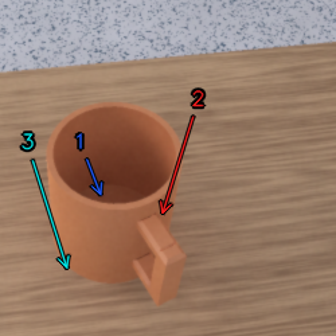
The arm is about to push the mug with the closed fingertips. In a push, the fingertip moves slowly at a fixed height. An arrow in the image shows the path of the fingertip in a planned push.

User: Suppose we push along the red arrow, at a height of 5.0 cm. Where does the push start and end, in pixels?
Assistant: From [193, 116] to [162, 213]

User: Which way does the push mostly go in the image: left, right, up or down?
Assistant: down

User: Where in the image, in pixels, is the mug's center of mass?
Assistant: [116, 208]

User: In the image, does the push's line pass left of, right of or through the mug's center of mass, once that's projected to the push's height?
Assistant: Right of it

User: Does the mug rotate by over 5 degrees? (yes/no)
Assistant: yes
